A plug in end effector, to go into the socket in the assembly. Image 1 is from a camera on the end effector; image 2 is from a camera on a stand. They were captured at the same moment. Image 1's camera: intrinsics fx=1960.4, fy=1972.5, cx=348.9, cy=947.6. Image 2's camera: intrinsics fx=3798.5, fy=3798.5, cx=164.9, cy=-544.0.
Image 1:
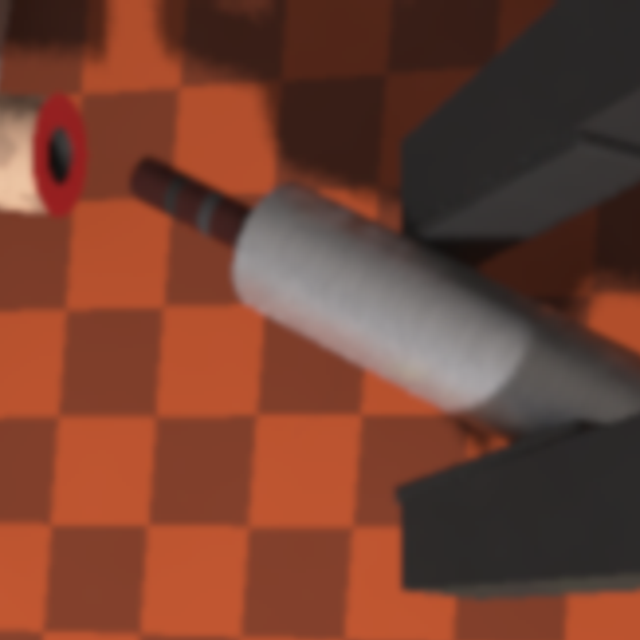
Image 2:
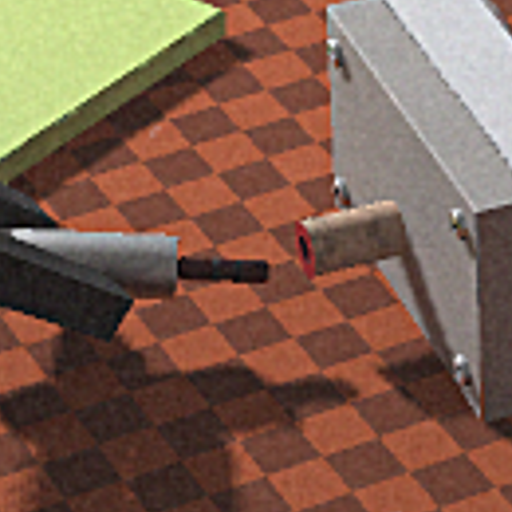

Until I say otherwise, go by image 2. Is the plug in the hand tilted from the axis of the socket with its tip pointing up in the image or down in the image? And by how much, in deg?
16° down
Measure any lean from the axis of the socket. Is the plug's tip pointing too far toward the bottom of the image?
Yes
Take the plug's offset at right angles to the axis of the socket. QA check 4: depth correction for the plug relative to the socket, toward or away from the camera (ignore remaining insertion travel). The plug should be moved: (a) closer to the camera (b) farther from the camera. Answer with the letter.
a
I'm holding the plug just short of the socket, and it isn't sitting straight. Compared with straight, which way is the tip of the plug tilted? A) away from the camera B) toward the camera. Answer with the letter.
B
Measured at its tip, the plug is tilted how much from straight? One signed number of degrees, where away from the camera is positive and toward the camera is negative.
-14°
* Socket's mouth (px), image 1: (59, 156)
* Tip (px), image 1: (139, 175)
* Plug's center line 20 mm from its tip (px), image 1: (335, 276)
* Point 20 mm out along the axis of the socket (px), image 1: (293, 174)
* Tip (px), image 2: (269, 272)
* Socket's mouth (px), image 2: (305, 249)
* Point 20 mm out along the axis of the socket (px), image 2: (180, 279)
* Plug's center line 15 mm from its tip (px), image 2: (170, 268)
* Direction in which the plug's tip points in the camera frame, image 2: [1.00, 0.04, -0.02]
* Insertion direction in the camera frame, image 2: [0.95, -0.17, 0.27]
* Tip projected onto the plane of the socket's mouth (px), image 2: (305, 263)
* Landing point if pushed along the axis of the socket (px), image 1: (74, 169)
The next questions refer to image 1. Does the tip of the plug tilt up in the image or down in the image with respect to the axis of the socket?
Up
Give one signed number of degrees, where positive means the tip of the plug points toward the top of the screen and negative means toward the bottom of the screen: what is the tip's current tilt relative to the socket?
17
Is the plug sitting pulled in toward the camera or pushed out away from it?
Pushed out away from the camera, 2.5 mm.
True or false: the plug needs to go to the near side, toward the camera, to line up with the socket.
True
